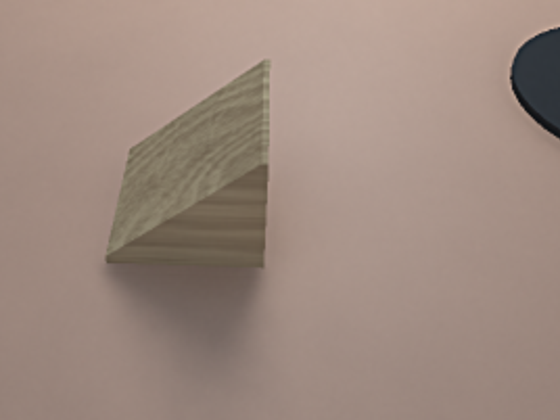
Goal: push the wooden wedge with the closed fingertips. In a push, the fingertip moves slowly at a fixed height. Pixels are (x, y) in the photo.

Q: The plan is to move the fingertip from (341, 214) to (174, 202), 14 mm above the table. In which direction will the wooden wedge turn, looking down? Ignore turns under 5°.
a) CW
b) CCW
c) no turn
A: a
